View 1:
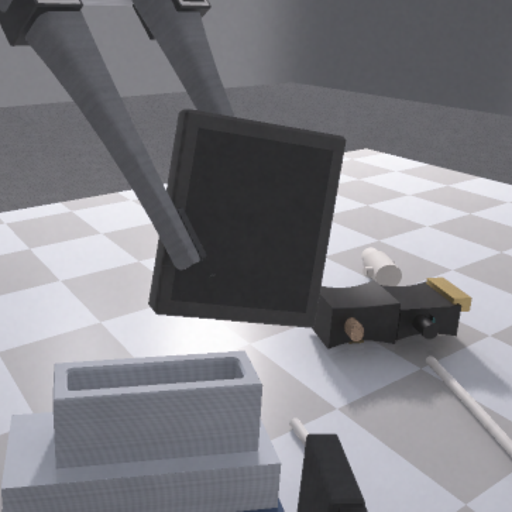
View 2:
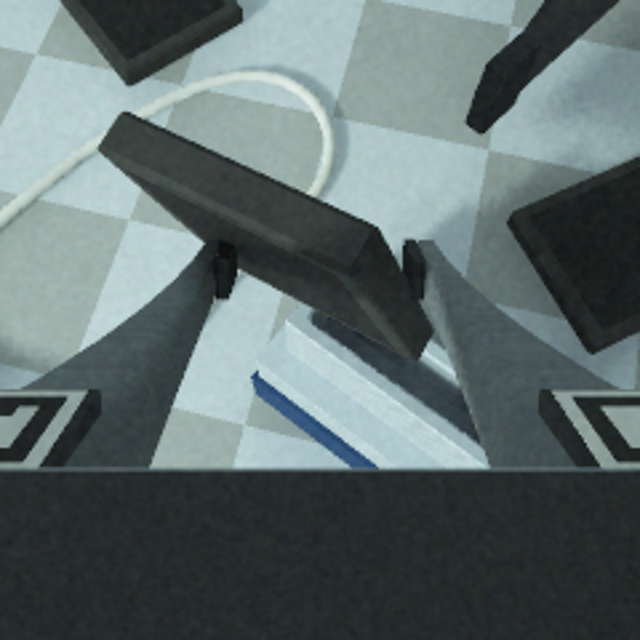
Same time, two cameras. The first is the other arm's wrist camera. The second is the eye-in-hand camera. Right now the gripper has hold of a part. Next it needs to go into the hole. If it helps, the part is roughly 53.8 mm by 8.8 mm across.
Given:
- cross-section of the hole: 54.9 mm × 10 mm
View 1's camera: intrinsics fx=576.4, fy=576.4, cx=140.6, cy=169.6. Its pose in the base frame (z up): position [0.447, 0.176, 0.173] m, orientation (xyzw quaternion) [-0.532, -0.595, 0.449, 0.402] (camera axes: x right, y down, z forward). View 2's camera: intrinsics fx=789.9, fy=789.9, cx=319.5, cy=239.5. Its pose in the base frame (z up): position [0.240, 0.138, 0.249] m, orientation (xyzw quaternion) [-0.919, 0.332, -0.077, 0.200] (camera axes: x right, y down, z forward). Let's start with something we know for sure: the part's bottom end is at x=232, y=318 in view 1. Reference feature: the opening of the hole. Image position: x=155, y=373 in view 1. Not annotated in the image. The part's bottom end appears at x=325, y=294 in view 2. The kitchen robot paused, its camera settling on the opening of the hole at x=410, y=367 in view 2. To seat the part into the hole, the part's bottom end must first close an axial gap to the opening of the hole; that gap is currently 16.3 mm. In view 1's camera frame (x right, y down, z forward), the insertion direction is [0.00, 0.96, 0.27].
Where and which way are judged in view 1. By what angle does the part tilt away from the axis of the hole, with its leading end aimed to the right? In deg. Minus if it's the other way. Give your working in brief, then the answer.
Leading end at x=232, y=318
50 mm back along its center line: x=258, y=160
If it were straight, that would be at x=239, y=164
The difference has a component of 21.9 px to the right
At about 3.37 px/mm, that's 21.9 / 3.37 = 6.5 mm
Its rear end leans asin(6.5 / 50) = 7° that way, so its leading end points to the left
Final answer: -7
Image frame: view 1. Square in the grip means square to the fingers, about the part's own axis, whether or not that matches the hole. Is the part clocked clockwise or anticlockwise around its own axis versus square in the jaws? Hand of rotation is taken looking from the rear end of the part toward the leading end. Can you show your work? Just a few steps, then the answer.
Across its leading end, its midline runs from x=153, y=311 to x=305, y=324
Square in the fingers, that would run from x=177, y=327 to x=276, y=310
So it's rolled about 31° clockwise
Final answer: clockwise
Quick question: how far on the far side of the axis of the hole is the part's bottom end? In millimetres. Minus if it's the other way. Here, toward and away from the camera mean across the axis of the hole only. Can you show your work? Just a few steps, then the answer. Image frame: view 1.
View 1: leading end at x=232, y=318, hole at x=155, y=373
View 2: leading end at x=325, y=294, hole at x=410, y=367
Let g be the gap along the axis, d the offset away from view 1's camera, and s the offset to the right in view 1
s ≈ 23.4 mm
In view 1 it looks 16.7 mm out along the axis: 0.82 g + 0.58 d - 0.04 s = 16.7
In view 2 it looks 7.8 mm out along the axis: 0.29 g - 0.86 d + 0.41 s = 7.8
Solving: g = 16.2 mm, d = 7.5 mm
Final answer: 7.5
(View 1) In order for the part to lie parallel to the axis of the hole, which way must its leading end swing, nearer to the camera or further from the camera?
further
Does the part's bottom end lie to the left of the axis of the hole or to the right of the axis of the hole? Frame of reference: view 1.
right
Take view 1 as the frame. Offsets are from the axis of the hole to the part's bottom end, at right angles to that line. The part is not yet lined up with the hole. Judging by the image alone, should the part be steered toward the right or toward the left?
Toward the left
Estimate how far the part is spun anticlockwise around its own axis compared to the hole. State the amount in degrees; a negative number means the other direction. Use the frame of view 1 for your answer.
6
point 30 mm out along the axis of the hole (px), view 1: x=156, y=286
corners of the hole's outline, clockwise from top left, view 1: x=67, y=369, x=236, y=357, x=245, y=376, x=67, y=389
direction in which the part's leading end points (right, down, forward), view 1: [-0.16, 0.99, 0.04]
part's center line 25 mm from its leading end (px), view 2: x=293, y=258
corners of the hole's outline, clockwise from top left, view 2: x=332, y=288, x=518, y=419, x=495, y=454, x=308, y=318
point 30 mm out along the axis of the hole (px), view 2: x=426, y=328
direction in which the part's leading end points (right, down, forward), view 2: [0.26, 0.35, 0.90]
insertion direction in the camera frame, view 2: [-0.01, 0.42, 0.91]
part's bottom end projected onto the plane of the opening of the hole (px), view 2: x=324, y=317
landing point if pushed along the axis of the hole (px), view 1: x=229, y=363
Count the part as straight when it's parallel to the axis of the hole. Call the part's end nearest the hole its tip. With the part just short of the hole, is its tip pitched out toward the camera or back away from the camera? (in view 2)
Back away from the camera
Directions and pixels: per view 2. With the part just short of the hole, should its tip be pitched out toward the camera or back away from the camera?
Out toward the camera
